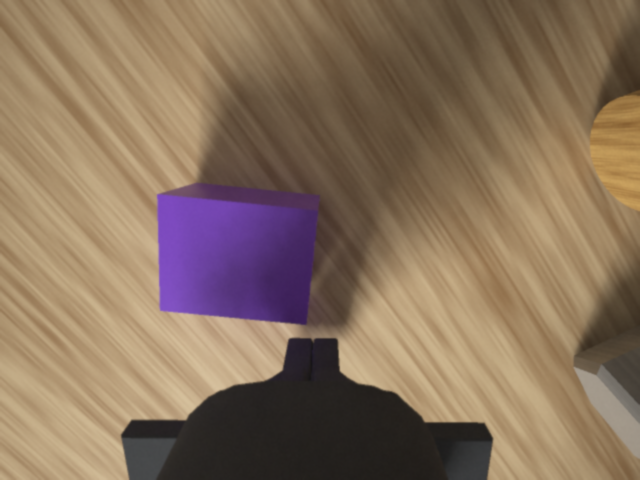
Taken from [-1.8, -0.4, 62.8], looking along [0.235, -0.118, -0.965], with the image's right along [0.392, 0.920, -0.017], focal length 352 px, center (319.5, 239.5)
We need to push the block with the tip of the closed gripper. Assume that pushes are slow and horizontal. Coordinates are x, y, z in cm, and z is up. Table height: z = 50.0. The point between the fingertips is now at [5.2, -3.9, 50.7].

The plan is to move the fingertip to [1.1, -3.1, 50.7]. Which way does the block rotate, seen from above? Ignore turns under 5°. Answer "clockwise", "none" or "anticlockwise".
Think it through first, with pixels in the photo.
The push goes from [313, 353] to [288, 252].
In the photo, it goes mostly up.
The center of mass is at [246, 248]. Projected to the push's height, it's at [251, 241].
The push's line passes right of the center of mass.
Pushing up, right of the center of mass, turns it counterclockwise.
Answer: anticlockwise
